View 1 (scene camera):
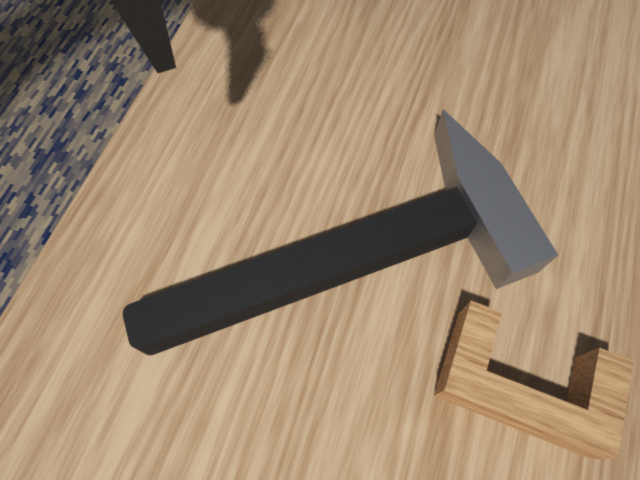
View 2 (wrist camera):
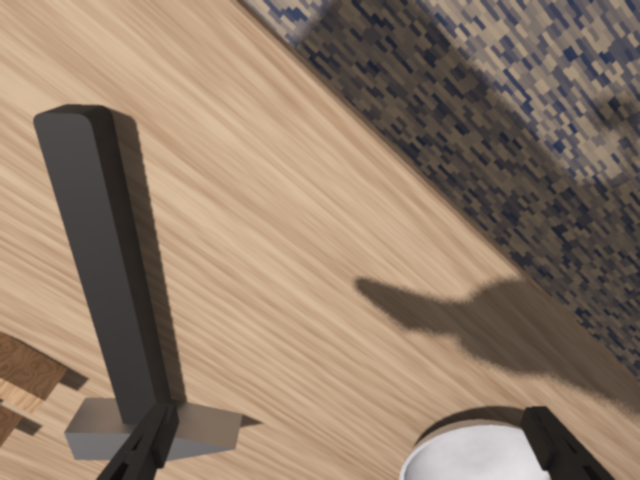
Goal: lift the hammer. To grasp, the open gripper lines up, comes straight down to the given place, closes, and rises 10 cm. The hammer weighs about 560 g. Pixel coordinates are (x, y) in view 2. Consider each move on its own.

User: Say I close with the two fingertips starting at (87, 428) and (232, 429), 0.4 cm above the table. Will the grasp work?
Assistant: No

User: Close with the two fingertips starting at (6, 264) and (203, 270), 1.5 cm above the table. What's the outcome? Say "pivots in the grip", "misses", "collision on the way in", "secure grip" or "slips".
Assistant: pivots in the grip
